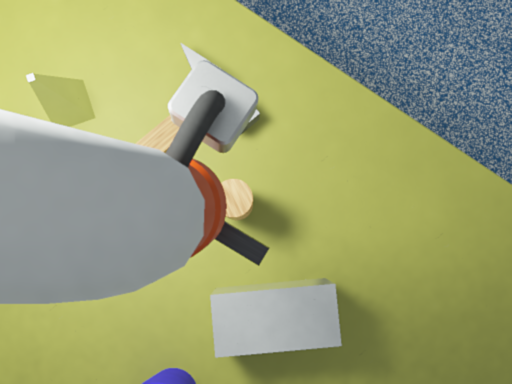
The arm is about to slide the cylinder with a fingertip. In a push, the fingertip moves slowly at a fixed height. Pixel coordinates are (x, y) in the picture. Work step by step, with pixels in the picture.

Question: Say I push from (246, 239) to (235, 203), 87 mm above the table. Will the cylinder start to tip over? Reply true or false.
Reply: Center of mass: (235, 201)
The push is 87 mm up, and the edge of the base is 20 mm past the center of mass.
Tipping takes table friction over about 0.2, and most tables have more.
Answer: true
